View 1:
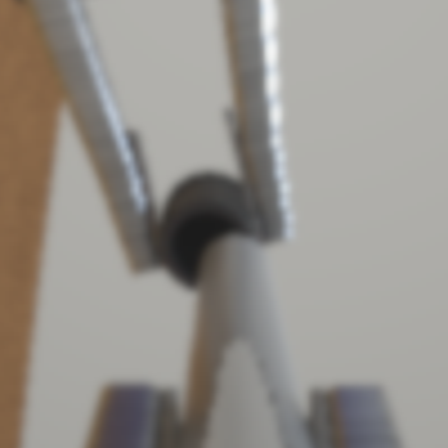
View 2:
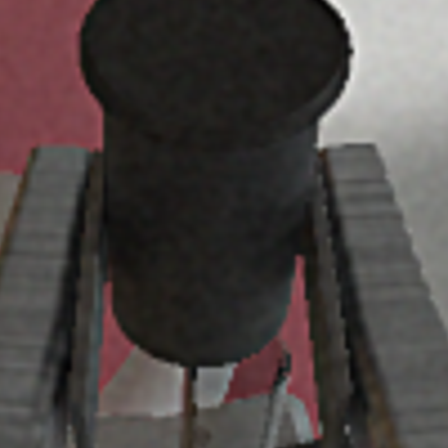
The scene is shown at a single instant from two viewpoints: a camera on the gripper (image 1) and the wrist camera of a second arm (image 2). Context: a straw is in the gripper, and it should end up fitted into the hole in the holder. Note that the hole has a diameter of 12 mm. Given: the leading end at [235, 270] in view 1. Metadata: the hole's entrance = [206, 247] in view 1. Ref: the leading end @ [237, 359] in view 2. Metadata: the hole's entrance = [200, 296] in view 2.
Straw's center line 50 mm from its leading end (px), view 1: [239, 359]
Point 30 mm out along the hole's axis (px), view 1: [202, 284]
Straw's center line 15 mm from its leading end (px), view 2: [229, 421]
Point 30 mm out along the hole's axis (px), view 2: [190, 435]
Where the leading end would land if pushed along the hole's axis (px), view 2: [247, 279]
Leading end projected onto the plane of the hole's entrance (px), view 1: [235, 252]
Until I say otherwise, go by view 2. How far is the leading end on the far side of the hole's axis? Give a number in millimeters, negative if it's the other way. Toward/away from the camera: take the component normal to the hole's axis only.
2.3
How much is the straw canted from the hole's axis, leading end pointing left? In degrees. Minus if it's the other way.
0
